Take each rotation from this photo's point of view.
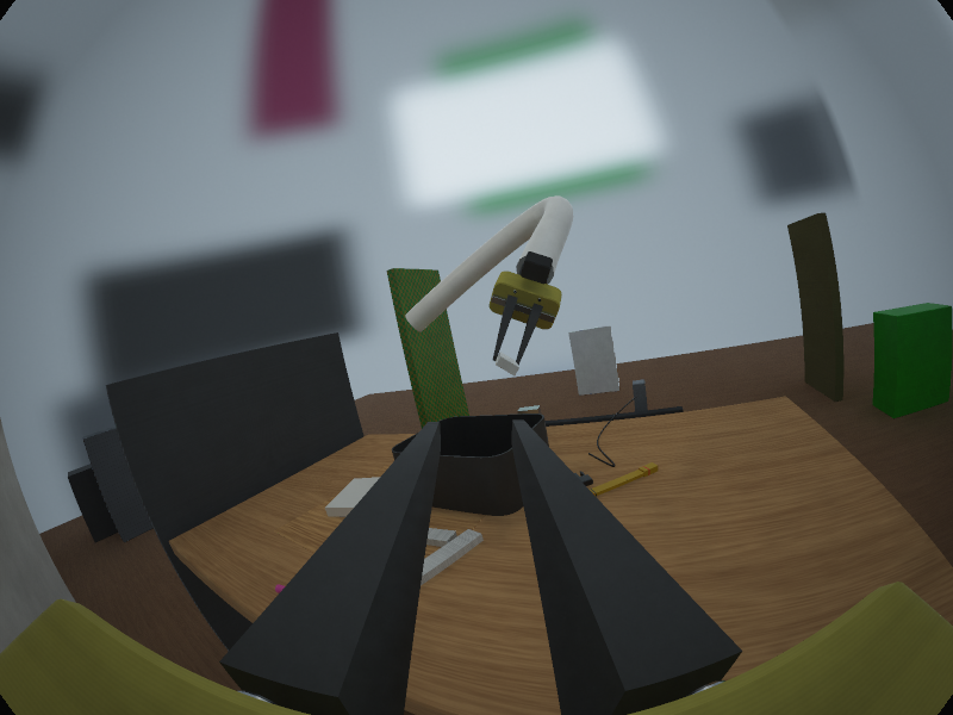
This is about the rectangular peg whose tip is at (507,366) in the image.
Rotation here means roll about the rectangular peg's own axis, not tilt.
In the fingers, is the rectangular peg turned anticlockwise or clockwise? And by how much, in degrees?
11.9° clockwise
